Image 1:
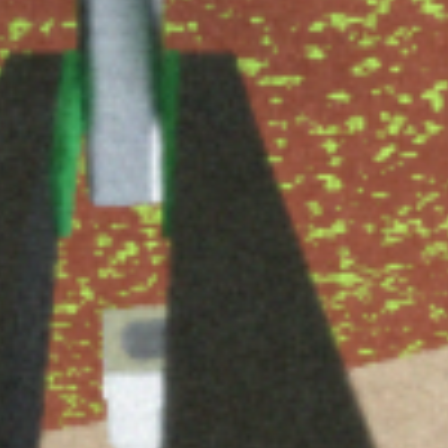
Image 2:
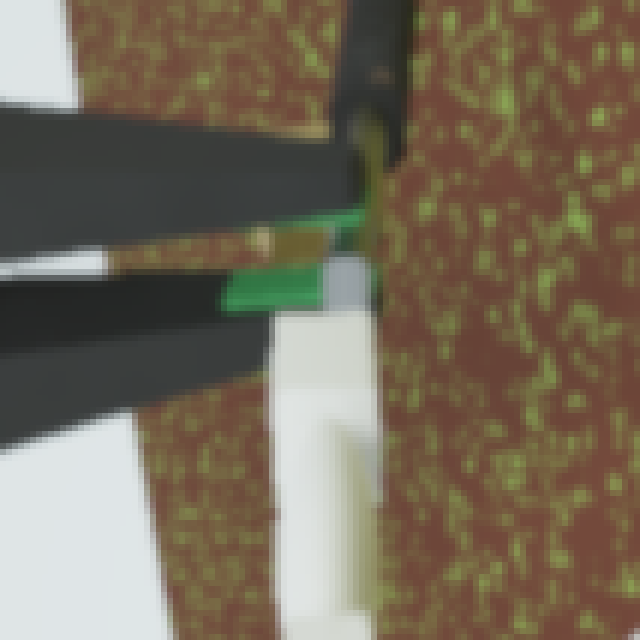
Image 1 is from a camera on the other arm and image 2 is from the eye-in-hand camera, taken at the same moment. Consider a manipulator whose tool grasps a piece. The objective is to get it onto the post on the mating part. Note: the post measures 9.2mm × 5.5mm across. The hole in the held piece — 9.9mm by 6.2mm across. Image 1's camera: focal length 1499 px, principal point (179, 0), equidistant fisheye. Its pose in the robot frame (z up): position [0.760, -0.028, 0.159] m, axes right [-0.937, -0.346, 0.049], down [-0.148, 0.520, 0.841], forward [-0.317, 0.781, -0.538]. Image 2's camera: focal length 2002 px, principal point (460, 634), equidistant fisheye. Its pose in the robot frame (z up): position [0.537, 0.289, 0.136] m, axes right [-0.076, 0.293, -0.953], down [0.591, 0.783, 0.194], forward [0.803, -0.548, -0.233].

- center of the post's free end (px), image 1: (126, 187)
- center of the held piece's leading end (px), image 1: (159, 338)
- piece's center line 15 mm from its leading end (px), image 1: (159, 399)
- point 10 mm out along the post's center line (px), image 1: (129, 244)
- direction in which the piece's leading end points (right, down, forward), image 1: [0.01, -0.73, -0.69]
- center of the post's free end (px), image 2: (346, 290)
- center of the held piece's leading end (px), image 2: (325, 370)
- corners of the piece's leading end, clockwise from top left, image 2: (274, 313), (372, 310), (375, 425), (280, 429)
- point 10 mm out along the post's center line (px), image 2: (341, 325)
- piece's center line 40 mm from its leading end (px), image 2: (328, 570)
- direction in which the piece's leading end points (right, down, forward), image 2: [-0.06, -0.58, 0.82]
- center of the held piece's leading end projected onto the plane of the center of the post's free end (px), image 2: (340, 265)
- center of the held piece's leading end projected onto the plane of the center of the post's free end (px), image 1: (155, 189)
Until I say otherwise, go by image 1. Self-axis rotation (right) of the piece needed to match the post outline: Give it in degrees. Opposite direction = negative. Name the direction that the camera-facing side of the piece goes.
1
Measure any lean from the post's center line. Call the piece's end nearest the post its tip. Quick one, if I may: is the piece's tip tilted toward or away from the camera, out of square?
Toward
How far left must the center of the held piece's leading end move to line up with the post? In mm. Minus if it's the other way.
3.3
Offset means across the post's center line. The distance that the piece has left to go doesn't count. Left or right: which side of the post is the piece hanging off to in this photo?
right
